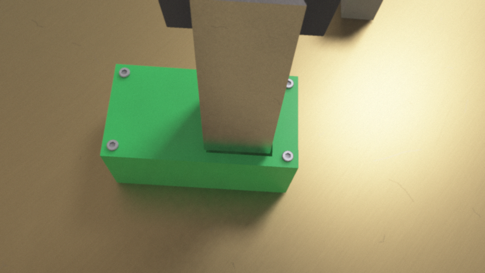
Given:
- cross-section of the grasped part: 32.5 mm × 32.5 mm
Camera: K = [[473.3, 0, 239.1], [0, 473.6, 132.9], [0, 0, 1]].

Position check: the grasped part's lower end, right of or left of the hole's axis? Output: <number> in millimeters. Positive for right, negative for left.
-1
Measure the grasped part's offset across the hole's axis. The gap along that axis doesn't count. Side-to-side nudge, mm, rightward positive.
1 mm
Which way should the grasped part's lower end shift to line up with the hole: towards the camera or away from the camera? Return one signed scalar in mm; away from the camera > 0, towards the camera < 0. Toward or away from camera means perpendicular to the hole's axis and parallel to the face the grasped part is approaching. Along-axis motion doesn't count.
0
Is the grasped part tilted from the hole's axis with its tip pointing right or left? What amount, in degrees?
1° right
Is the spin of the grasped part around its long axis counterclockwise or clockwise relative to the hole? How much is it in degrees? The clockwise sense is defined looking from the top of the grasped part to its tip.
0°
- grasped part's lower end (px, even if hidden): (238, 122)
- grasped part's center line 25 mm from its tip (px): (240, 99)
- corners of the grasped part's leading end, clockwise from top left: (211, 95), (268, 98), (267, 151), (206, 148)
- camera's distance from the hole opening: 24.1 cm
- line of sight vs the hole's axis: 24°
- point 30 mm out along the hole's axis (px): (244, 97)
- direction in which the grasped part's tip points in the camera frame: [-0.03, 0.40, 0.91]
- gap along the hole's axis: 1 mm
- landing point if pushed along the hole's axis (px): (238, 123)
